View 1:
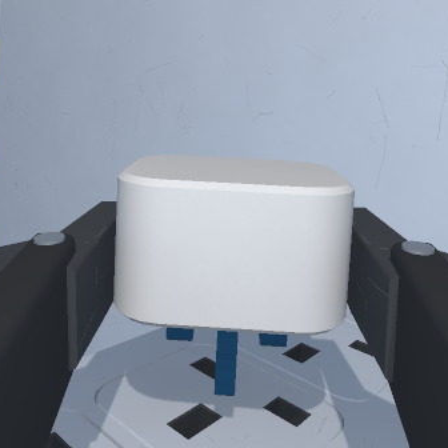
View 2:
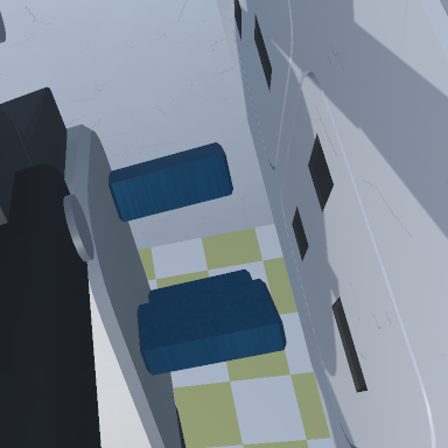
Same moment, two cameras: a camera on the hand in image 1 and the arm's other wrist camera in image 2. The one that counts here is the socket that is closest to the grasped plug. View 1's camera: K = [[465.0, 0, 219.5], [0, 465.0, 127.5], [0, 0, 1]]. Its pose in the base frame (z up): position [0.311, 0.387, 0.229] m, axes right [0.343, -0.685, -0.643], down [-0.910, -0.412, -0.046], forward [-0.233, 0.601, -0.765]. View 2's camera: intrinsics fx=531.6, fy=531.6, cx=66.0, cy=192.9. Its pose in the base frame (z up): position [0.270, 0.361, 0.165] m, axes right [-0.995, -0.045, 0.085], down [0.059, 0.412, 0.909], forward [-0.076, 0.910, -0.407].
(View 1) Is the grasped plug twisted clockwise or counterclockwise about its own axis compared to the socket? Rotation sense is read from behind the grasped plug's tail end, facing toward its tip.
counterclockwise

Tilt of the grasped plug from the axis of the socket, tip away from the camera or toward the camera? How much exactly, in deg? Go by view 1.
away, 3°

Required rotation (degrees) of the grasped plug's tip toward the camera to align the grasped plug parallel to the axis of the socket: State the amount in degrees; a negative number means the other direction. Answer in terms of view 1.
+3

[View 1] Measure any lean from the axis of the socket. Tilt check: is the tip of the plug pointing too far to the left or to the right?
right

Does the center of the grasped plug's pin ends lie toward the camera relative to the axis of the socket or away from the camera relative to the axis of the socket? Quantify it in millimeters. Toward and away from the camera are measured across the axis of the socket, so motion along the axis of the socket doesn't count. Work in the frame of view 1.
away, 2.9 mm

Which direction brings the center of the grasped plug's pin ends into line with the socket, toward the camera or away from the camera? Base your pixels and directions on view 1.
toward
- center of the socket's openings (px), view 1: x=219, y=404
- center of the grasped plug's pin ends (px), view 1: x=225, y=362
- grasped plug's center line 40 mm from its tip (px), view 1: x=234, y=181
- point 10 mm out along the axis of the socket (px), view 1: x=223, y=358
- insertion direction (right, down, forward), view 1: [-0.10, 1.00, 0.02]
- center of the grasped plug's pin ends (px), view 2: x=259, y=273
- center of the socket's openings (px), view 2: x=329, y=281
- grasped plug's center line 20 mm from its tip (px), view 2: x=109, y=306
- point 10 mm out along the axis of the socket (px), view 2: x=244, y=293
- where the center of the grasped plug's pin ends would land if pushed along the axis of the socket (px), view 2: x=322, y=263
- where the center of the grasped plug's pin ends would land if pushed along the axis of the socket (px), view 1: x=222, y=397

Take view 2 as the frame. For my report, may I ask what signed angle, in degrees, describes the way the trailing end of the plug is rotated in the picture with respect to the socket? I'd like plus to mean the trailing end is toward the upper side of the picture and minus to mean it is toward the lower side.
-4°

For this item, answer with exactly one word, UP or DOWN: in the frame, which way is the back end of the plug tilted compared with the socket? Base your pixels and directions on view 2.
DOWN
